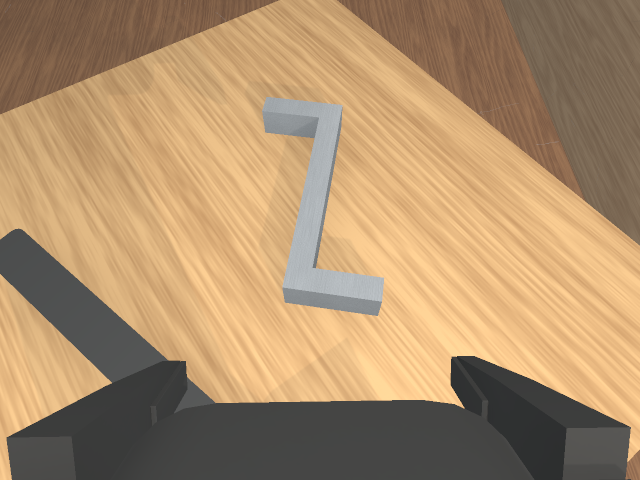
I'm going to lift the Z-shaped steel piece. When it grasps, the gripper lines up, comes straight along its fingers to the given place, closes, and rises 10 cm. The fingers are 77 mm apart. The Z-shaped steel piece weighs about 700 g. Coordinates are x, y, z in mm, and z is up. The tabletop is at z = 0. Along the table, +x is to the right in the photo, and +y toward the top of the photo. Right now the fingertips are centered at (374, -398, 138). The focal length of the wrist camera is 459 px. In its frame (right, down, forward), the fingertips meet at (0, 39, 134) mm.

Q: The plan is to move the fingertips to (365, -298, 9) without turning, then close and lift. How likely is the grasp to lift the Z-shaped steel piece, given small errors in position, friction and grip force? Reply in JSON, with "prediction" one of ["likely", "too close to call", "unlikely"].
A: {"prediction": "unlikely"}

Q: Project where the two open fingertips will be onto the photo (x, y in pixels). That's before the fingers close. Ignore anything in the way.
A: (245, 270) and (365, 269)

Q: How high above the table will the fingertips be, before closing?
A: 9 mm
